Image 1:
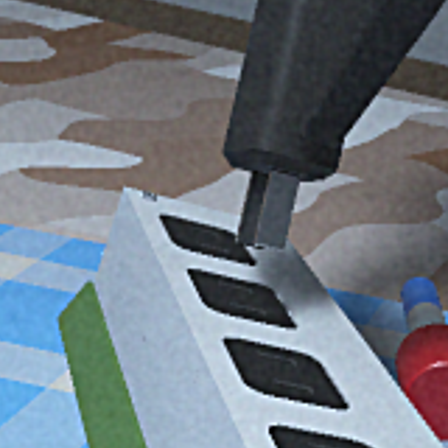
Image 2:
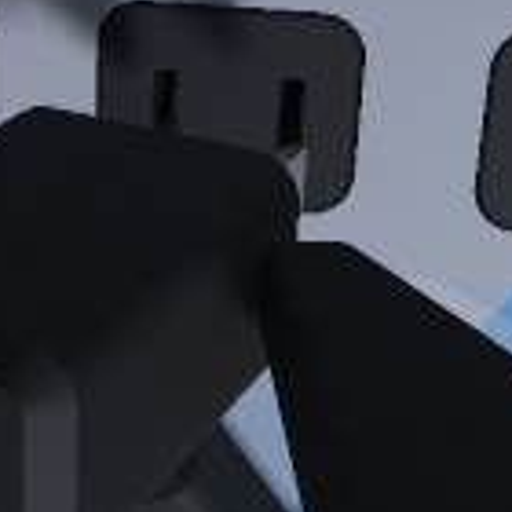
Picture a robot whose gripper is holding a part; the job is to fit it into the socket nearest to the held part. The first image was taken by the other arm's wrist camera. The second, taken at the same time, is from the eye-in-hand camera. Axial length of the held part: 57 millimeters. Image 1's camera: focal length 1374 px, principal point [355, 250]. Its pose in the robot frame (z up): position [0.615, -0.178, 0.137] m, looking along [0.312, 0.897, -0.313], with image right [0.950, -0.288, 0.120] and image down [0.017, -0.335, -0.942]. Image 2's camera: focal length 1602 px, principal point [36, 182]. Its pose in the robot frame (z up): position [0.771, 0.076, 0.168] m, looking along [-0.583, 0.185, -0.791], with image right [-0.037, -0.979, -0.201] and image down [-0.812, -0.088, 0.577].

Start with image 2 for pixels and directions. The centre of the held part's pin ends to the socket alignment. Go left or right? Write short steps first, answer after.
Leading end at [234, 162], socket at [225, 108]
Gap along the axis ≈ 12.3 mm
Pushed straight in, it lands at [245, 117]
Its miss has a component of 21.6 px right
Scale that way ≈ 10.05 px/mm
Offset = 21.6 / 10.05 = 2.1 mm
Final answer: left
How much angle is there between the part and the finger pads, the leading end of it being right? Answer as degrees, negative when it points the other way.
30
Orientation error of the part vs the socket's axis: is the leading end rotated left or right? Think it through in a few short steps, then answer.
Leading end at [234, 162]
30 mm back along its center line: [77, 287]
If it were straight, that would be at [197, 307]
The difference has a component of 121.6 px left
At about 12.99 px/mm, that's 121.6 / 12.99 = 9.4 mm
Its rear end leans asin(9.4 / 30) = 18° that way, so its leading end points right
Final answer: right
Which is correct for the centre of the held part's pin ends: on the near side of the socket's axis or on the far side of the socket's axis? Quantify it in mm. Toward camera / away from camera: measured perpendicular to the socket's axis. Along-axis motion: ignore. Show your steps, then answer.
Image 2: leading end at [234, 162], socket at [225, 108]
Image 1: leading end at [258, 247], socket at [241, 297]
Let g be the gap along the axis, d the offset away from image 2's camera, and s the offset to the right in image 2
s ≈ 2.1 mm
In image 2 it looks 4.6 mm out along the axis: 0.35 g + 0.94 d - 0.02 s = 4.6
In image 1 it looks 11.1 mm out along the axis: 0.96 g - 0.04 d - 0.29 s = 11.1
Solving: g = 12.2 mm, d = 0.4 mm
Final answer: far side, 0.4 mm
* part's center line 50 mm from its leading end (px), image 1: [311, 17]
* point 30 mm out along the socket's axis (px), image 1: [286, 167]
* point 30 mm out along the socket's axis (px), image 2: [190, 230]
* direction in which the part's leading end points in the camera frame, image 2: [0.51, -0.33, 0.80]
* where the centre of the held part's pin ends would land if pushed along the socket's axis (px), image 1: [240, 300]
